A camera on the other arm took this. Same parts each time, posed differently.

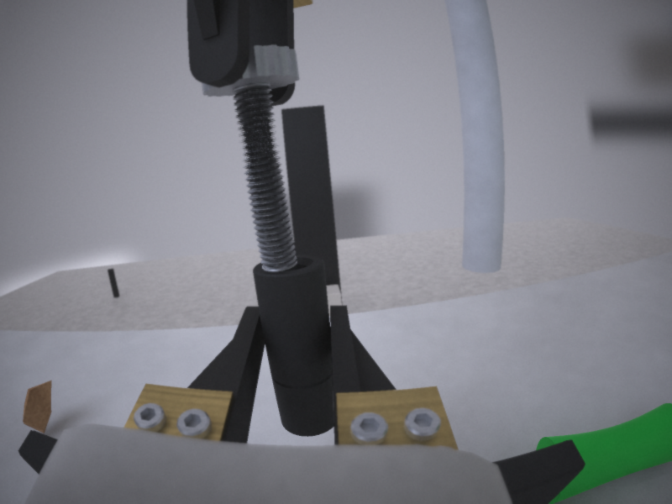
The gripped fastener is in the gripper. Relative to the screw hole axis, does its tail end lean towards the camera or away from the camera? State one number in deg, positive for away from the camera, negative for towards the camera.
-6.6

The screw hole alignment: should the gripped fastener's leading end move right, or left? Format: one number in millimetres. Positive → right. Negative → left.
1.9

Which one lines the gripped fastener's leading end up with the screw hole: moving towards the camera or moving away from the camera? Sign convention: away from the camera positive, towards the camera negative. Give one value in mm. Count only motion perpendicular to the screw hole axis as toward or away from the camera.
2.7
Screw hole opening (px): (288, 263)
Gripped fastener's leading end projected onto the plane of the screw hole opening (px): (280, 268)
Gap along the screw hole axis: 0.6 mm

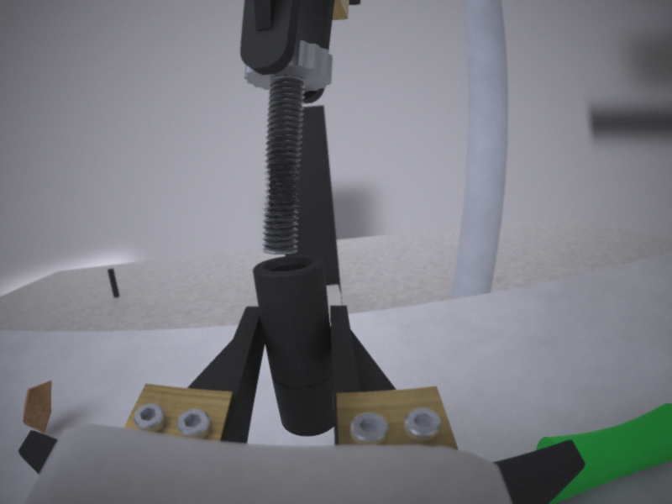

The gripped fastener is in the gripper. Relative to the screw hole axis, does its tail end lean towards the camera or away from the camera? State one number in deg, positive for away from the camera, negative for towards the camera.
2.2

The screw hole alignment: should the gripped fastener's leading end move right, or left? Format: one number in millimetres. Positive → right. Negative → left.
1.5

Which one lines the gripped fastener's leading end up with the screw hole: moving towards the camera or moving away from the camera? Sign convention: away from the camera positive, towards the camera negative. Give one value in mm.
1.4
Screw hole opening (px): (288, 263)
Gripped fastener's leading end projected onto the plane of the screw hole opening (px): (281, 266)
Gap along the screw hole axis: 3.4 mm

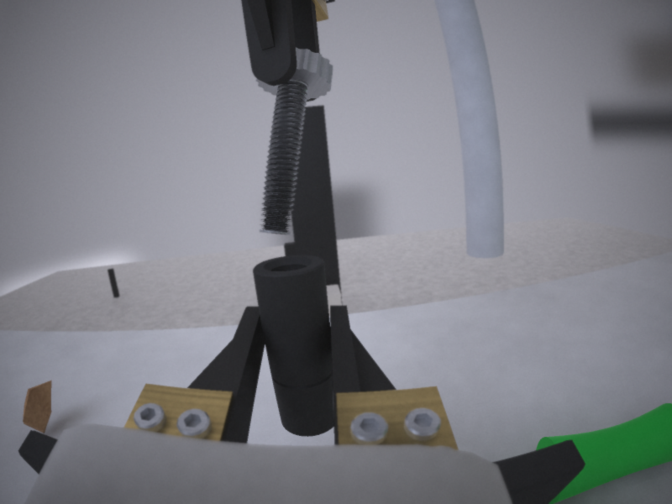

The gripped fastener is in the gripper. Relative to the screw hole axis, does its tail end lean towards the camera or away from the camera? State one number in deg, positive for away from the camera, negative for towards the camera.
9.5

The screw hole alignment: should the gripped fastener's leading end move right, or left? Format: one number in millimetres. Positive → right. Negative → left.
2.2

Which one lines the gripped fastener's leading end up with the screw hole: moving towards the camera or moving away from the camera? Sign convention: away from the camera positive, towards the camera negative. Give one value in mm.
-5.3
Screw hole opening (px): (288, 263)
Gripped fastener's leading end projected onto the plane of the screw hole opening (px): (278, 259)
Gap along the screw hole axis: 6.3 mm

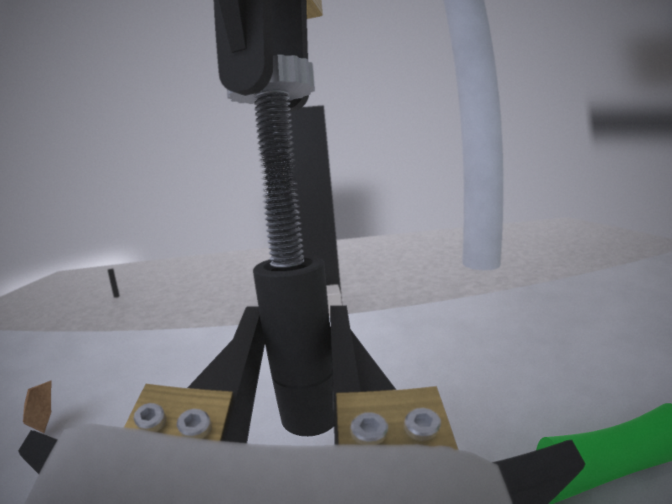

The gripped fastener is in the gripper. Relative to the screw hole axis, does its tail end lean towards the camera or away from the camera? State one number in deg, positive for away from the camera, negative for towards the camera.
0.0

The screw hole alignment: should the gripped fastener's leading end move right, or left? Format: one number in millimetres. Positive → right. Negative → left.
0.1

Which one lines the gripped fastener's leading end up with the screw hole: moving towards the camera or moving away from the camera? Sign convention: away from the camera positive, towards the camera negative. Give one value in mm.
-0.1
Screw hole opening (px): (288, 263)
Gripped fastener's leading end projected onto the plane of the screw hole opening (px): (287, 263)
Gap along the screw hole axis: 0.2 mm

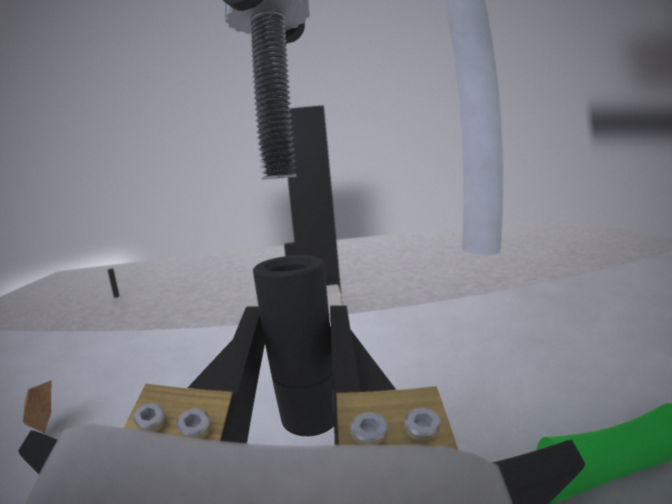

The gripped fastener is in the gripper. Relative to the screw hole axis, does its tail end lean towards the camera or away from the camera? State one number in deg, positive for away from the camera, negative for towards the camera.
0.0

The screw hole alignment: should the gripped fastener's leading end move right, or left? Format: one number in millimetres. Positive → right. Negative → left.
0.0

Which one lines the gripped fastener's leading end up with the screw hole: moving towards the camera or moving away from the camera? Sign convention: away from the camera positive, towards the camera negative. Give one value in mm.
0.0
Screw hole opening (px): (288, 263)
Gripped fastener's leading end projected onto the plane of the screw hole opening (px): (288, 263)
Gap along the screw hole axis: 19.2 mm

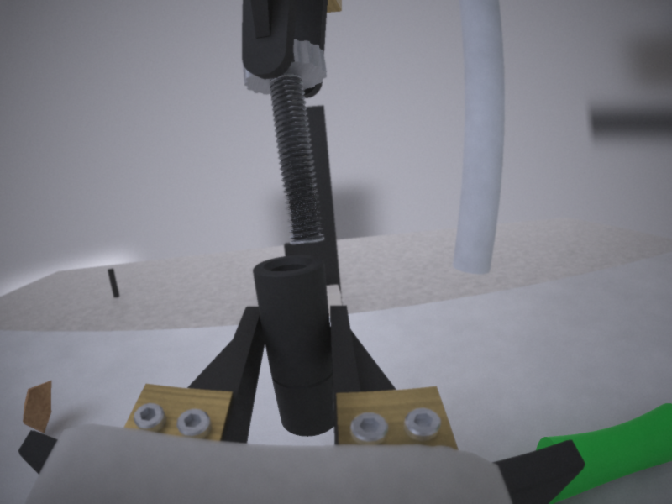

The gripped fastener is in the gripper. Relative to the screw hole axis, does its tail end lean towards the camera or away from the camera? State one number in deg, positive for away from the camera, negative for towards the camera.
6.5

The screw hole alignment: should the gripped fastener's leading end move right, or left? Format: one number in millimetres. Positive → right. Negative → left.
-4.9
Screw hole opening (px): (288, 263)
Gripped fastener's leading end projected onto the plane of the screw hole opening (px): (309, 261)
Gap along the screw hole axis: 4.6 mm

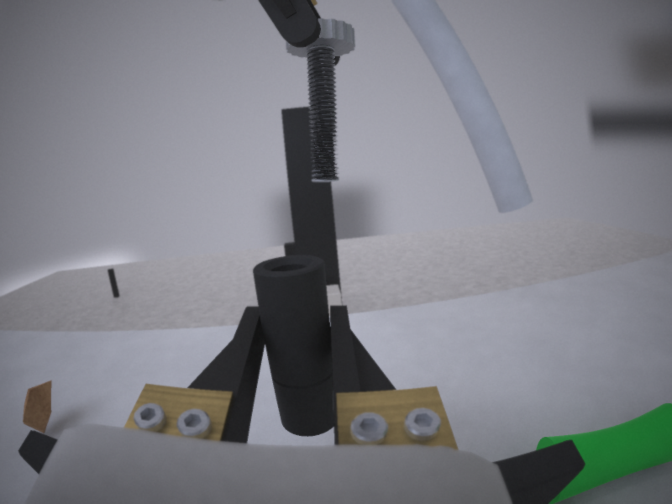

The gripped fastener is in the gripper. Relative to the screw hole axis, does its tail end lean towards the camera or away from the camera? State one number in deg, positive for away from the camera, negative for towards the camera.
-3.1

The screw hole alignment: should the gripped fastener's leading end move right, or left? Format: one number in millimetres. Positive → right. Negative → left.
-11.3

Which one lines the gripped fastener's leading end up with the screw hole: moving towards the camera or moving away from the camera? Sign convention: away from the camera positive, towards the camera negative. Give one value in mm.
-20.5
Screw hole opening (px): (288, 263)
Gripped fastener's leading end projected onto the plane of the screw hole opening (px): (330, 241)
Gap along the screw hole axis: 17.2 mm

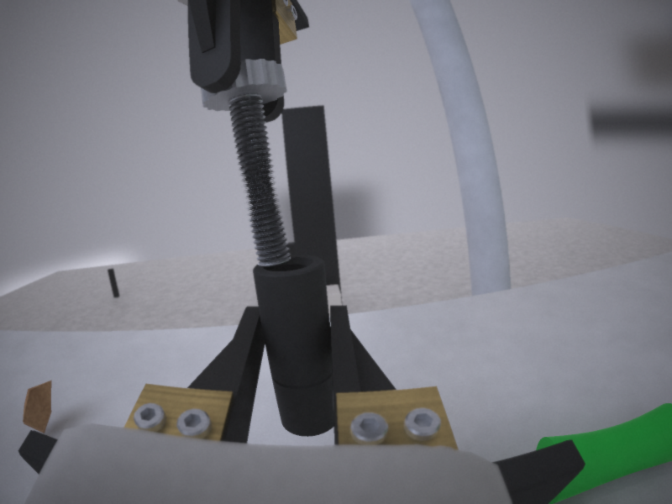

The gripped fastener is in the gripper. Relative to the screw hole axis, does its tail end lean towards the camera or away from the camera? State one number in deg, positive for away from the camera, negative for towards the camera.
2.0

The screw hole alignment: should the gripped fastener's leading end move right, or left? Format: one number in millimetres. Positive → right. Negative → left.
3.0

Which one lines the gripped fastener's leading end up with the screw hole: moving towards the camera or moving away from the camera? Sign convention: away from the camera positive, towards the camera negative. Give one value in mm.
-1.3
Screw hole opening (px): (288, 263)
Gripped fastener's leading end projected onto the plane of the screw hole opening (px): (275, 263)
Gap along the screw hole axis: 0.5 mm
